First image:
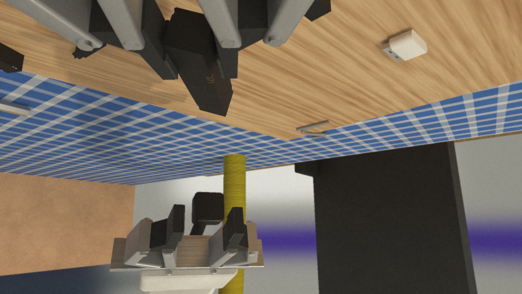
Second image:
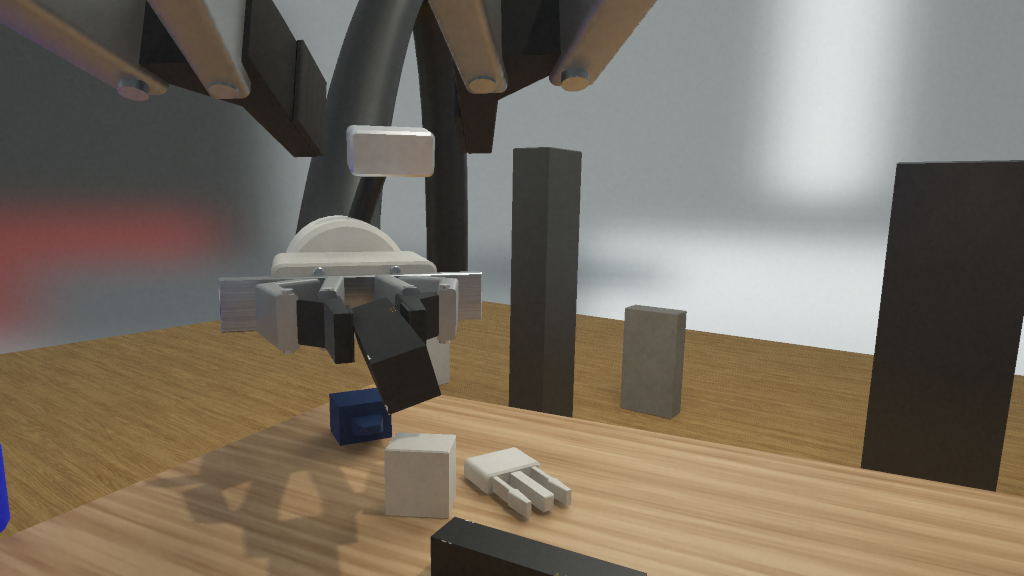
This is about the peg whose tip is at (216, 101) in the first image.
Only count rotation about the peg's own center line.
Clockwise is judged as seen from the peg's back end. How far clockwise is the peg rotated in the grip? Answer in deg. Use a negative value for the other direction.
17
